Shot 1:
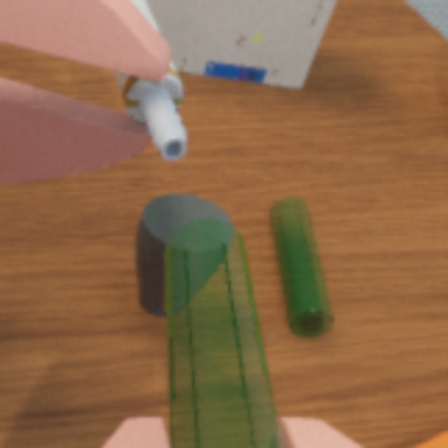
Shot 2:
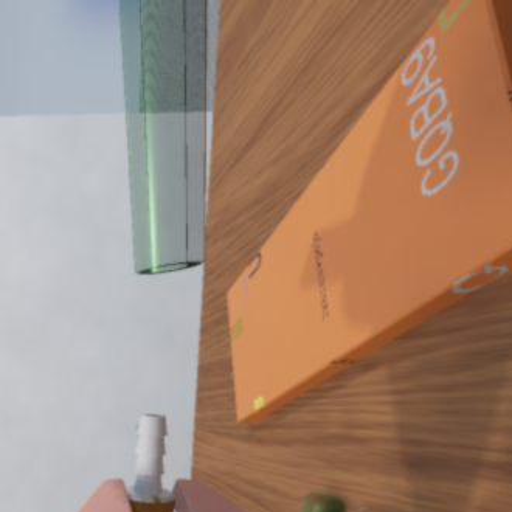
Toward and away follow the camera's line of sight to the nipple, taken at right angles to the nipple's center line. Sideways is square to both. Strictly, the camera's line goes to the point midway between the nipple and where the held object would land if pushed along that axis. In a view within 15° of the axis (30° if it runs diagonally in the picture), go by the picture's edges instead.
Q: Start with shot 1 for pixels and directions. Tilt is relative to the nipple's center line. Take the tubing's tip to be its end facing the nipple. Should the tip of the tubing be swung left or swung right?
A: It should be swung left.

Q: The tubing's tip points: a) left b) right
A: b

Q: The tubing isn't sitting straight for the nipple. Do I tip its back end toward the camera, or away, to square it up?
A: Away

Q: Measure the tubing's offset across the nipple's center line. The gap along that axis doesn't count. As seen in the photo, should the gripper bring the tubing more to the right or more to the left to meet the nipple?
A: It should bring it more to the right.
